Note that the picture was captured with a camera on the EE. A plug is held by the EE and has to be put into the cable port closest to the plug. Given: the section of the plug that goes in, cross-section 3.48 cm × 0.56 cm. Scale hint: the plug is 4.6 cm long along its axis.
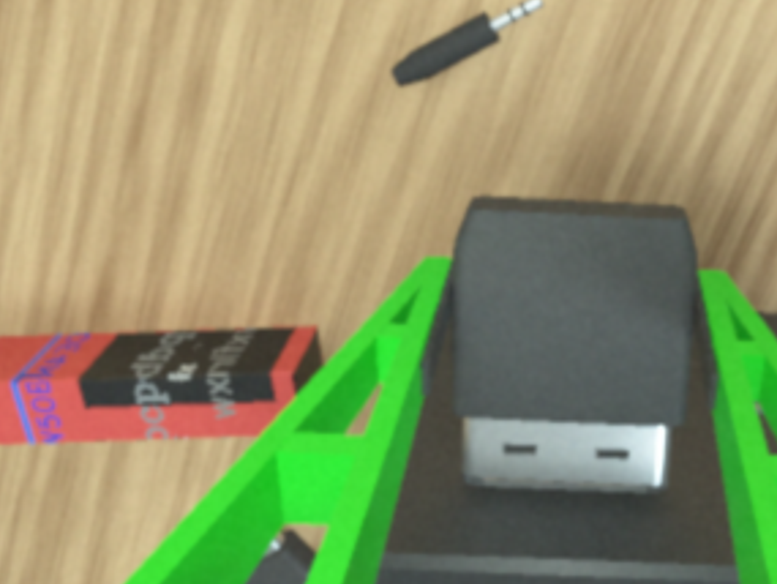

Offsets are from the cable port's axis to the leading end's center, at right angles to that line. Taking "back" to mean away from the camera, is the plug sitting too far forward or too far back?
too far forward
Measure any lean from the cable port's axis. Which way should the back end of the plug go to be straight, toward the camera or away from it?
Toward the camera, by 10°.
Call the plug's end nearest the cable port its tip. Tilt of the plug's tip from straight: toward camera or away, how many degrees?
Toward, 10°
